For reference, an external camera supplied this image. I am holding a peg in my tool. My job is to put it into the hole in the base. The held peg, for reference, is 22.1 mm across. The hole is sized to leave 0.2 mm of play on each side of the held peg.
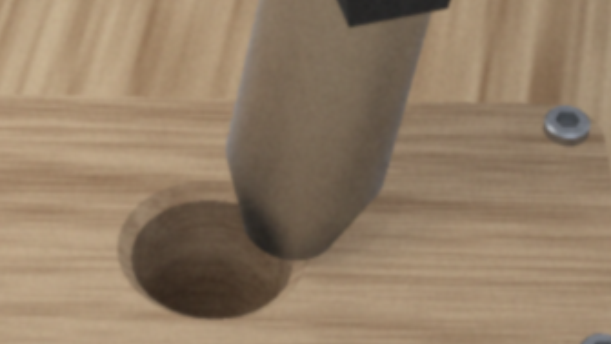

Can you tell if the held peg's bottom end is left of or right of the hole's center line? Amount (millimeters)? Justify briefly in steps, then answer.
Tip at (289, 225), hole at (212, 248)
Gap along the axis ≈ 2.3 mm
Pushed straight in, it lands at (288, 237)
Its miss has a component of 74.3 px right
Scale that way ≈ 7.23 px/mm
Offset = 74.3 / 7.23 = 10.3 mm
Final answer: 10.3 mm right
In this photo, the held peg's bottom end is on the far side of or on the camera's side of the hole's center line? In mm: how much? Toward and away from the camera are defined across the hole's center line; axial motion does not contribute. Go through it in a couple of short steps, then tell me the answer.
Tip at (289, 225), hole at (212, 248)
Gap along the axis ≈ 2.3 mm
Pushed straight in, it lands at (288, 237)
Its miss has a component of 16.1 px away from the camera
Scale that way ≈ 5.27 px/mm
Offset = 16.1 / 5.27 = 3.1 mm
Final answer: 3.1 mm to the far side
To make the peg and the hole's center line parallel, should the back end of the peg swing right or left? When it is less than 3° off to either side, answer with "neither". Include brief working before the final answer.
Tip at (289, 225)
30 mm back along its center line: (328, 69)
If it were straight, that would be at (302, 66)
The difference has a component of 26.9 px right
At about 7.61 px/mm, that's 26.9 / 7.61 = 3.5 mm
Its back end leans asin(3.5 / 30) = 7° that way, so its tip points left
Final answer: left
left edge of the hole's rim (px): (131, 243)
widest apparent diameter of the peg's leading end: 93 px
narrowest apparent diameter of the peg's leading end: 66 px
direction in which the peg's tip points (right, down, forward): [-0.18, 0.75, 0.64]
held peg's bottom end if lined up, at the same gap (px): (213, 236)
